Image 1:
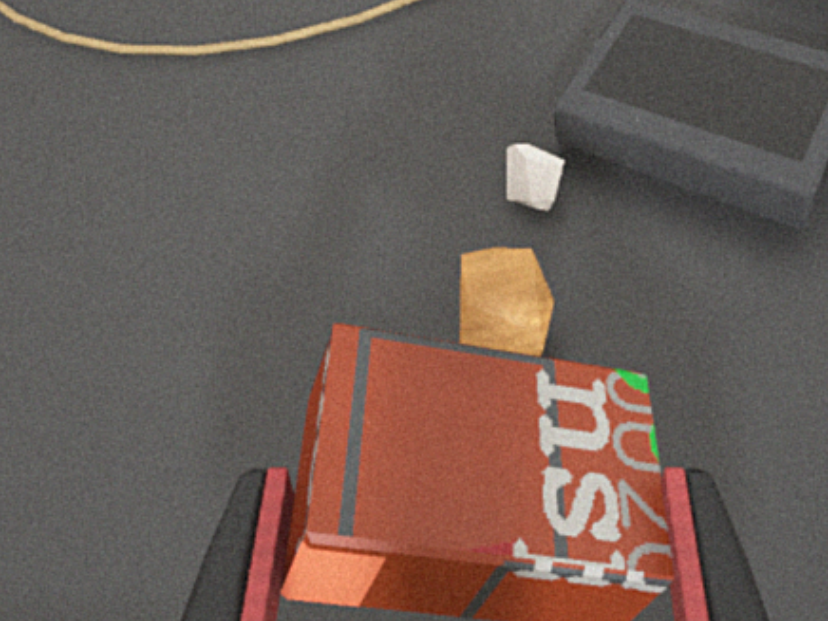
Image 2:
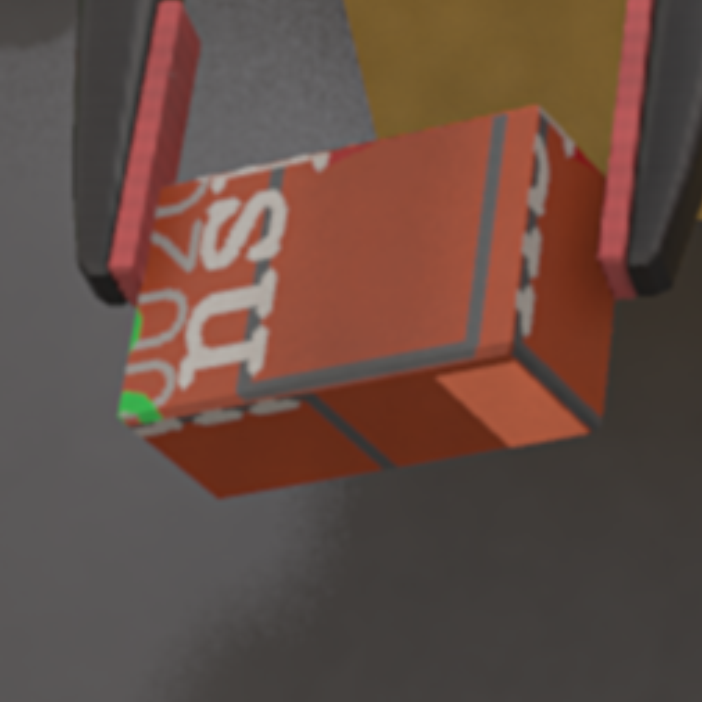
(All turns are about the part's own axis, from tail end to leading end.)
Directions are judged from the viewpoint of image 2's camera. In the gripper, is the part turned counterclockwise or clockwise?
Counterclockwise
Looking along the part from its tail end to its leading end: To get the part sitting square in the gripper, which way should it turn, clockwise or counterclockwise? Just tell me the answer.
Counterclockwise
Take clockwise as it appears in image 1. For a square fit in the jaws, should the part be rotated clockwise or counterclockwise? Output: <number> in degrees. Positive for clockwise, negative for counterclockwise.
-17
